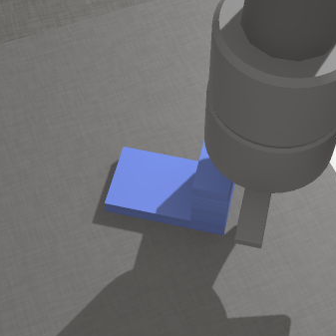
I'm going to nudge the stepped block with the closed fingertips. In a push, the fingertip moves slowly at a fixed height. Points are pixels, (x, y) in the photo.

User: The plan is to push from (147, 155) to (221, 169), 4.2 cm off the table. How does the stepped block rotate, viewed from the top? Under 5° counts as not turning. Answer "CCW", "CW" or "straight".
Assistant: straight
